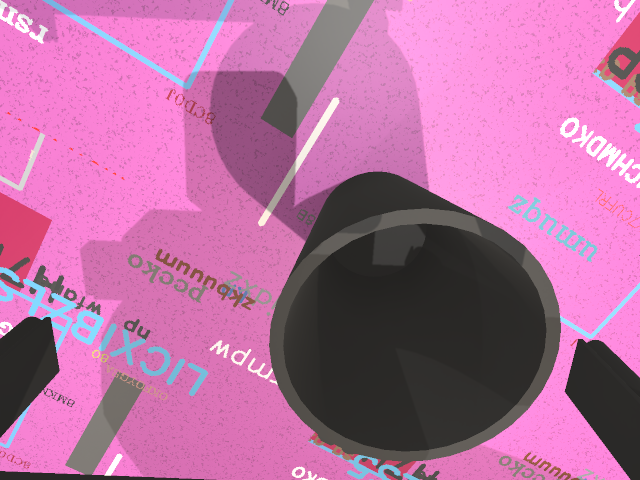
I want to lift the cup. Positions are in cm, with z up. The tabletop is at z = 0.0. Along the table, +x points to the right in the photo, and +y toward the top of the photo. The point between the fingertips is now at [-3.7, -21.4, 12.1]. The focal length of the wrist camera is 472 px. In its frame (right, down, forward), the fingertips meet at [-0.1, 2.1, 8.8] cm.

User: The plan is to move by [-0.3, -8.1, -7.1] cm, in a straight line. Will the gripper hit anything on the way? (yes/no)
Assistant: yes

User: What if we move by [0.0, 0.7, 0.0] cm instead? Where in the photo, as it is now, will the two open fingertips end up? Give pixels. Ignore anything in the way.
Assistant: [48, 312] and [577, 333]

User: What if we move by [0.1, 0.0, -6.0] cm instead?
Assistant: [163, 238] and [477, 251]
